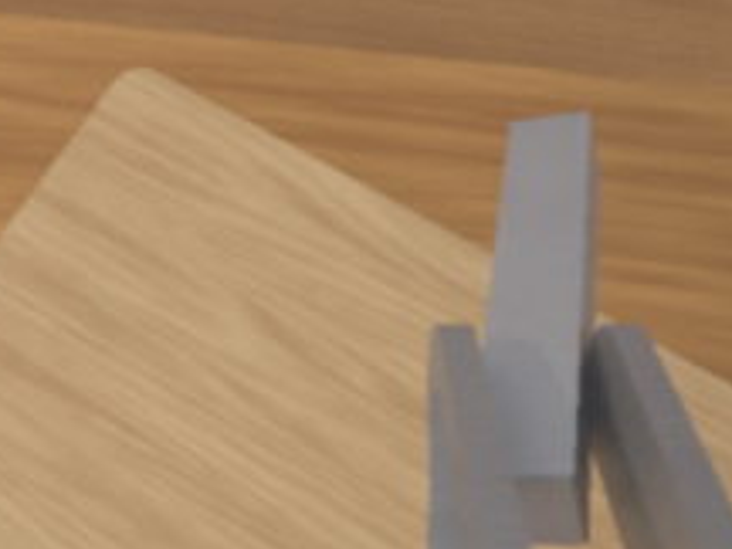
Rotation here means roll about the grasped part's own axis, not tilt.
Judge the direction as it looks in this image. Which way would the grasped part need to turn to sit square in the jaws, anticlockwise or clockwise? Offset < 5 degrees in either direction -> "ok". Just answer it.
clockwise

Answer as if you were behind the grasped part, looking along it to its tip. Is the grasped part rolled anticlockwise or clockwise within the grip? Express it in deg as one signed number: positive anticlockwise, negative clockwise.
16.7

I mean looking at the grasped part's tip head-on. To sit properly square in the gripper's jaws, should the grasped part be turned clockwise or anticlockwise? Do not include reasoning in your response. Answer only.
anticlockwise
